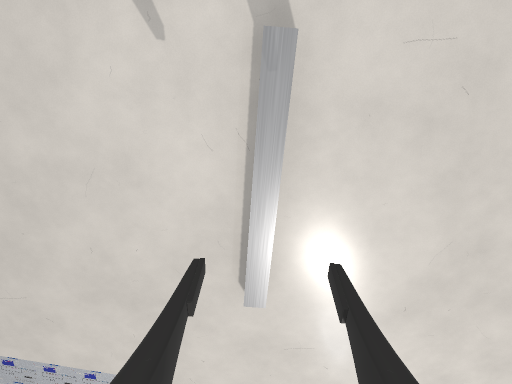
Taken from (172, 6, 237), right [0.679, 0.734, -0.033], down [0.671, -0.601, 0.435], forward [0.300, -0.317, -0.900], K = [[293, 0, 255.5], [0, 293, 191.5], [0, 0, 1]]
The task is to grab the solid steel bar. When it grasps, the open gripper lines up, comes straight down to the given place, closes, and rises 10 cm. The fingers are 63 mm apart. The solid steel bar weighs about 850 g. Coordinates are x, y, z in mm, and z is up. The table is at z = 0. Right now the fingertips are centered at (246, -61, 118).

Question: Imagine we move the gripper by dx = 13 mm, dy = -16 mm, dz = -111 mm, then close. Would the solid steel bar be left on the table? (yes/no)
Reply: no
